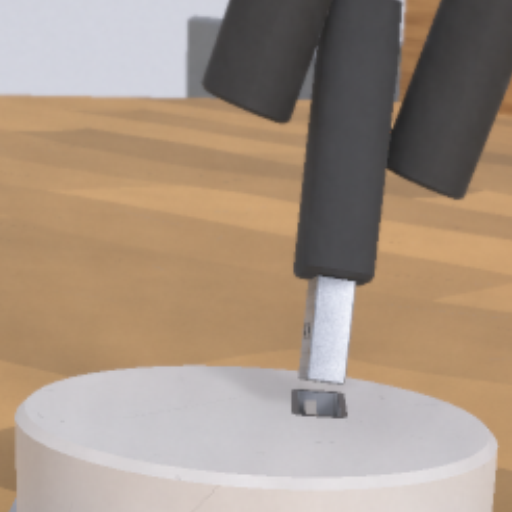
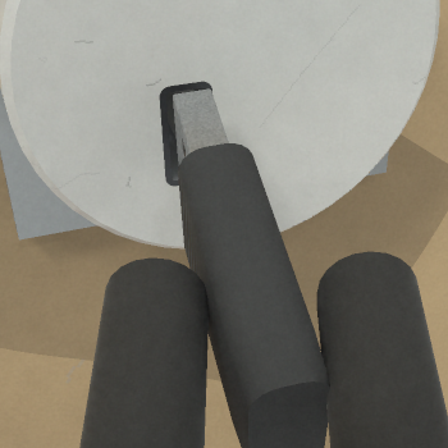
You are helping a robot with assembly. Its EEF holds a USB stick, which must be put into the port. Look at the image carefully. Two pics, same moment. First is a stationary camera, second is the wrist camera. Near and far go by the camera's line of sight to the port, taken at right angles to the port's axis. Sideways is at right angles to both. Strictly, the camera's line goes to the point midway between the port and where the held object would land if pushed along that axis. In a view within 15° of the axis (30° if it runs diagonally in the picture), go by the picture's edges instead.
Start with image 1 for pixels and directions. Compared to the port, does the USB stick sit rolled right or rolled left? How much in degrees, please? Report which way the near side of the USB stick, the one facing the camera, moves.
right, 3°
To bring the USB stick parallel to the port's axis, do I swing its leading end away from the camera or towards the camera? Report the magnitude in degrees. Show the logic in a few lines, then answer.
If it were straight, the USB stick would be seen about 78° from end-on
It's seen about 90° from end-on
Its back end leans 90 - 78 = 12° away from the camera, so its leading end points towards the camera
Final answer: away, 12°
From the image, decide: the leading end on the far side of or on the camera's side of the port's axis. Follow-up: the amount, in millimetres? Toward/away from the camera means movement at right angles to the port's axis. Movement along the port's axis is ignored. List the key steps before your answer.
Image 1: leading end at (320, 382), port at (318, 403)
Image 2: leading end at (194, 129), port at (188, 135)
Let g be the gap along the axis, d the offset away from image 1's camera, and s the offset to the right in image 1
s ≈ 0.1 mm
In image 1 it looks 2.5 mm out along the axis: 0.98 g + 0.22 d = 2.5
In image 2 it looks -0.3 mm out along the axis: 0.55 g + 0.76 d - 0.34 s = -0.3
Solving: g = 3.1 mm, d = -2.6 mm
Final answer: camera's side, 2.6 mm
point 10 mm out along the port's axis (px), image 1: (322, 320)
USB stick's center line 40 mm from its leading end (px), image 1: (359, 30)
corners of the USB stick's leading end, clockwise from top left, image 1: (297, 379), (306, 380), (345, 385), (334, 384)
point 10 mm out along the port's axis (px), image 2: (211, 178)
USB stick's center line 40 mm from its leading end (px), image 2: (281, 411)
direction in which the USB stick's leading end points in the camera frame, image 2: [-0.27, -0.79, 0.54]
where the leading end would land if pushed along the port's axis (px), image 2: (186, 116)
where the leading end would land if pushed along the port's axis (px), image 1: (319, 408)
